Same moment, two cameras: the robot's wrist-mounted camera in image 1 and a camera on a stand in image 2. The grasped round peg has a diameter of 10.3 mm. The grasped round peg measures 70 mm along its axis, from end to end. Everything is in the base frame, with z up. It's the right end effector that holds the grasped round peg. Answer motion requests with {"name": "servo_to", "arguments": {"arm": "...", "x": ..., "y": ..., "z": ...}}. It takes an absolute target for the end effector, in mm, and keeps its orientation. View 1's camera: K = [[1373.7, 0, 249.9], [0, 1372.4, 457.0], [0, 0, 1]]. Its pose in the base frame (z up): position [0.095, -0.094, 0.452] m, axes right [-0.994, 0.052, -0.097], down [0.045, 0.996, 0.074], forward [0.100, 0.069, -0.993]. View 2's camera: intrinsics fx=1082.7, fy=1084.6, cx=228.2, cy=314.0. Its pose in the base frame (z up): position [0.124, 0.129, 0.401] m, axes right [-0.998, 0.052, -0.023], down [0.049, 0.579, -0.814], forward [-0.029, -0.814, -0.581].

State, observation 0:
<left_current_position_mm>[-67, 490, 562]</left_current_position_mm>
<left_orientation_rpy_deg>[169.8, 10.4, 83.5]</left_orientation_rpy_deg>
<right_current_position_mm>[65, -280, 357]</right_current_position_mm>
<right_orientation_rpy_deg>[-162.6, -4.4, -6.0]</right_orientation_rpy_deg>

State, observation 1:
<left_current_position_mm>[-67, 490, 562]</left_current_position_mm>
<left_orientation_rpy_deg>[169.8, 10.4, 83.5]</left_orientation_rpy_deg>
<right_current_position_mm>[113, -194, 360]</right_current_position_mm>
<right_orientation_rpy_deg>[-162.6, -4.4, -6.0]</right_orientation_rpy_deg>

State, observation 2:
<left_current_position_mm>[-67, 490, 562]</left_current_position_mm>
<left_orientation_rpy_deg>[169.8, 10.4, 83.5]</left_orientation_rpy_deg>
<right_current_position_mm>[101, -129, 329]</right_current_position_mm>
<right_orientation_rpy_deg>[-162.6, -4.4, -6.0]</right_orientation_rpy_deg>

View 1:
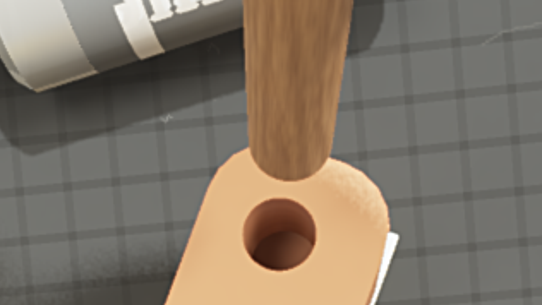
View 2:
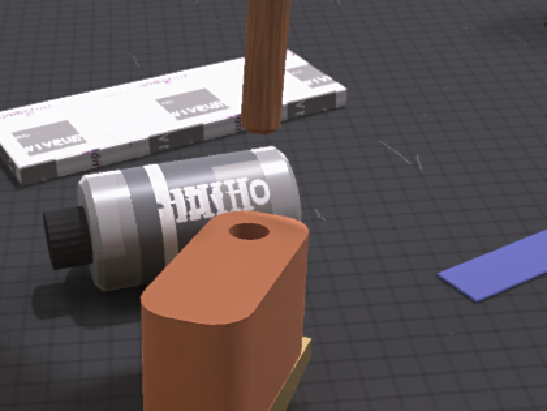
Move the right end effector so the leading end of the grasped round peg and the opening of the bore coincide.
{"name": "servo_to", "arguments": {"arm": "right", "x": 105, "y": -120, "z": 305}}

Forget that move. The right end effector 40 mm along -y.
{"name": "servo_to", "arguments": {"arm": "right", "x": 101, "y": -169, "z": 329}}

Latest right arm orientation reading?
[-162.6, -4.4, -6.0]
